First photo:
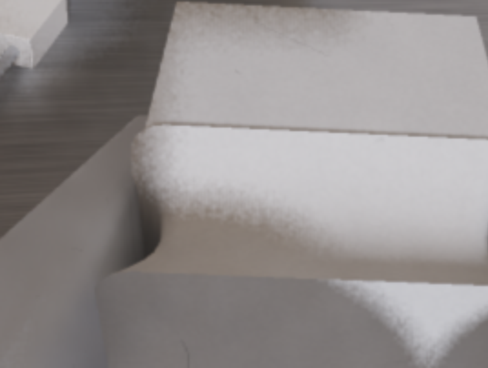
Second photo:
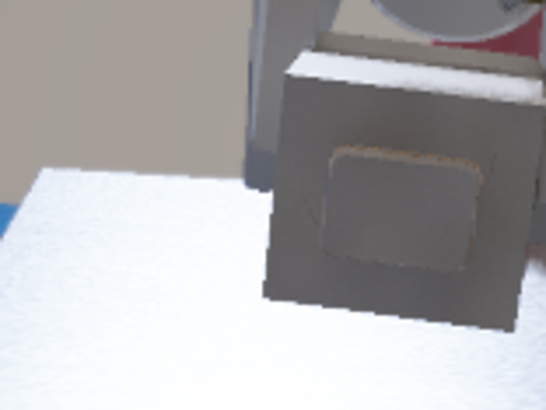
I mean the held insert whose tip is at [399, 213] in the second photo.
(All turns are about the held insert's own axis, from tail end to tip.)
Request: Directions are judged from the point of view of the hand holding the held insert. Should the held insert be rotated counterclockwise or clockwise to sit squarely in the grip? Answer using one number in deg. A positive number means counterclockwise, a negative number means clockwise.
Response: 3

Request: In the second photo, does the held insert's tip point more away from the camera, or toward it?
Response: Toward
